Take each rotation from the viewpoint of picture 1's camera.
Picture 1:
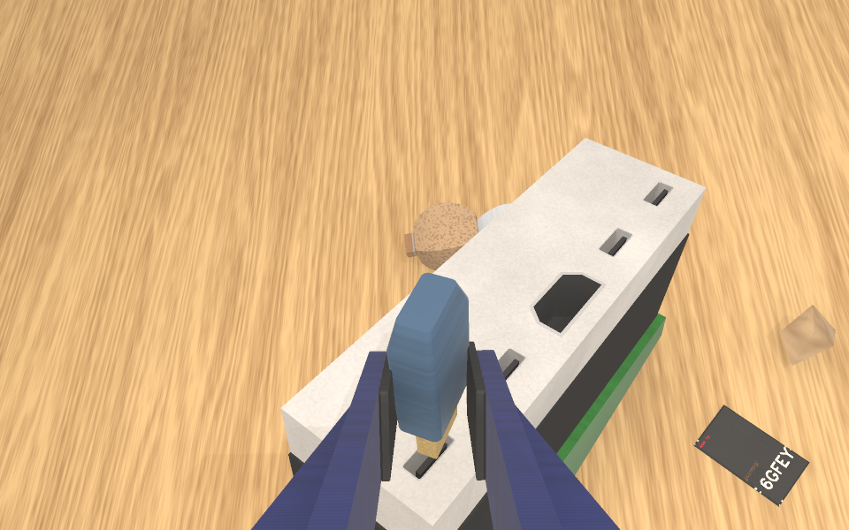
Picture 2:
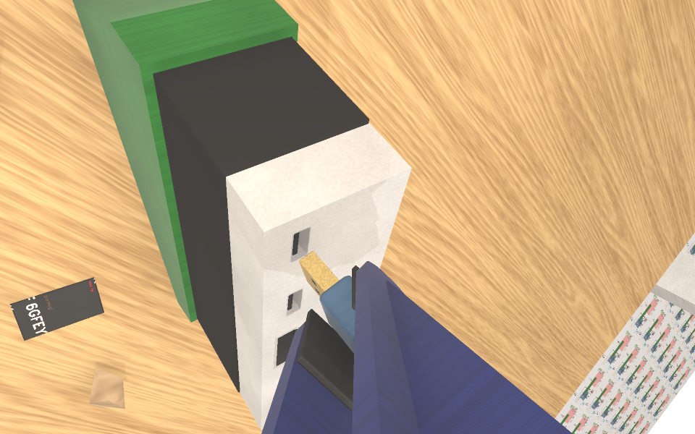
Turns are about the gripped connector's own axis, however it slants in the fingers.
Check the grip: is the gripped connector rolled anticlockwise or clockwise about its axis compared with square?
Clockwise
